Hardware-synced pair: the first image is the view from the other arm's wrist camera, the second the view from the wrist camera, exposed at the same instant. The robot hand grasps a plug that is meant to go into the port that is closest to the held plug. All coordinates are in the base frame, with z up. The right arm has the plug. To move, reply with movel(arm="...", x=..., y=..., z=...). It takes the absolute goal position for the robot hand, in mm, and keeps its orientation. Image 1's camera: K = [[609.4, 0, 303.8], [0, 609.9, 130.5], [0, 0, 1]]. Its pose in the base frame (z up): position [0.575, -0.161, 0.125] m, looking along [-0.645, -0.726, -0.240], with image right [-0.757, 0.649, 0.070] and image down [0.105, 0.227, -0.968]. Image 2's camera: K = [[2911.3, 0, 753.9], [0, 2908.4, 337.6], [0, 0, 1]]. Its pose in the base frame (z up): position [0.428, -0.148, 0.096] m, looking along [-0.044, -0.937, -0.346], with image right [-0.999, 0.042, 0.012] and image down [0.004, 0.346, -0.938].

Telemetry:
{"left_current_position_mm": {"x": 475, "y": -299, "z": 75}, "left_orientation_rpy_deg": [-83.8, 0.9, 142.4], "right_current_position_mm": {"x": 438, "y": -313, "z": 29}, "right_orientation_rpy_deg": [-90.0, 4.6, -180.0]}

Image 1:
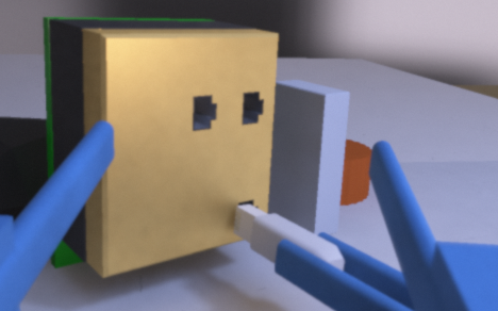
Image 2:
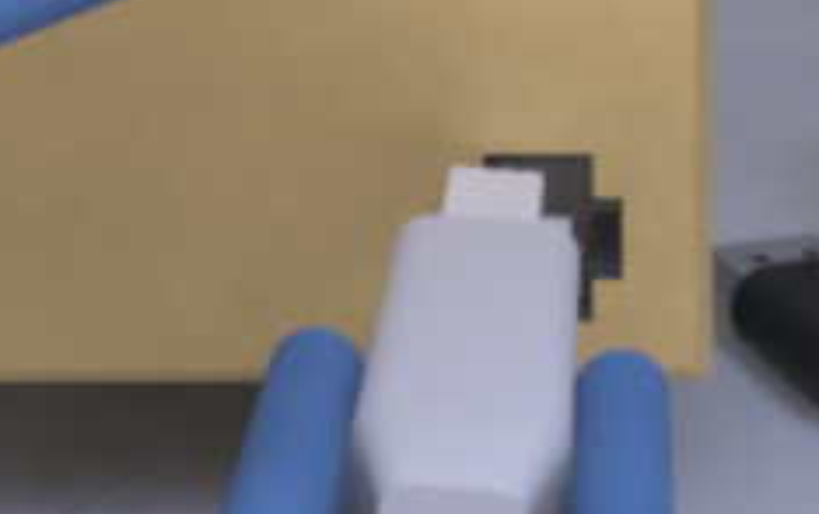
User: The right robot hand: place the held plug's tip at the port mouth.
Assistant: movel(arm="right", x=435, y=-315, z=29)

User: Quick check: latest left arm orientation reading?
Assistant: [-83.8, 0.9, 142.4]
